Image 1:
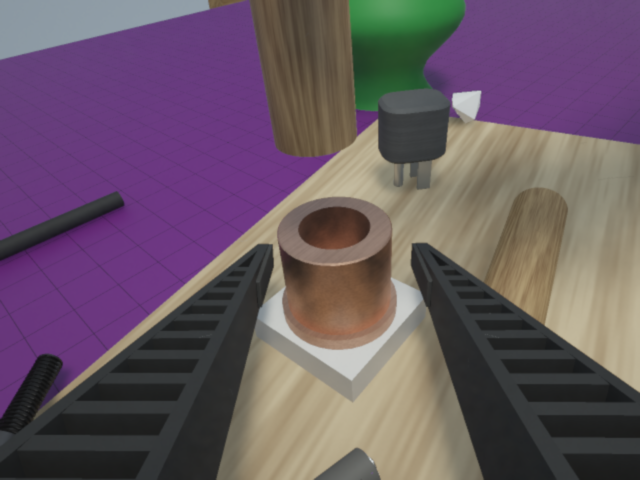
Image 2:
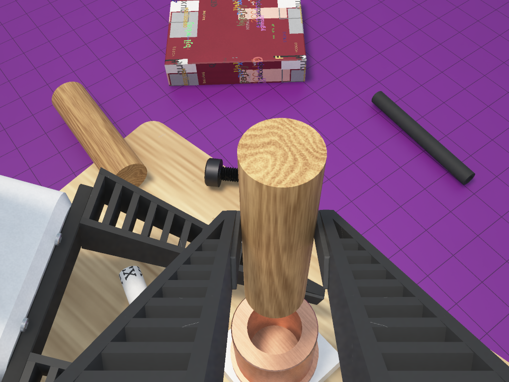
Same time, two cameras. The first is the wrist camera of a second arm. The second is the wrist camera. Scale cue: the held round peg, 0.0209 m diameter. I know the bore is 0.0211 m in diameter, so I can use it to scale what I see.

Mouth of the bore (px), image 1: [334, 226]
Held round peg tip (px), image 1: [315, 138]
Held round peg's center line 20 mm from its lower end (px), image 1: [306, 56]
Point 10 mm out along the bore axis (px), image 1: [332, 197]
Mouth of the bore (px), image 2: [274, 327]
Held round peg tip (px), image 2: [274, 289]
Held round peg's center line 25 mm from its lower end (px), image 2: [276, 254]
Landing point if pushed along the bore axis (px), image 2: [274, 319]
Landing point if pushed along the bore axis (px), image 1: [323, 228]
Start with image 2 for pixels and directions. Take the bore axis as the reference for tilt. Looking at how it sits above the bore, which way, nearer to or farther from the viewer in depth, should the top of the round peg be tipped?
Toward the viewer
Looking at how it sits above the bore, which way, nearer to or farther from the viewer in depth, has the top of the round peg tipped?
Away from the viewer
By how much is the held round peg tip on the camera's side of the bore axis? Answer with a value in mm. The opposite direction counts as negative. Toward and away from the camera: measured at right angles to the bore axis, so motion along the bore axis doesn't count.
-3.0
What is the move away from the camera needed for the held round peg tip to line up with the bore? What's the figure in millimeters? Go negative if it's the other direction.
-3.0
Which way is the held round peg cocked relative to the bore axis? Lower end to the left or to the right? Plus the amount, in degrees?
1° left
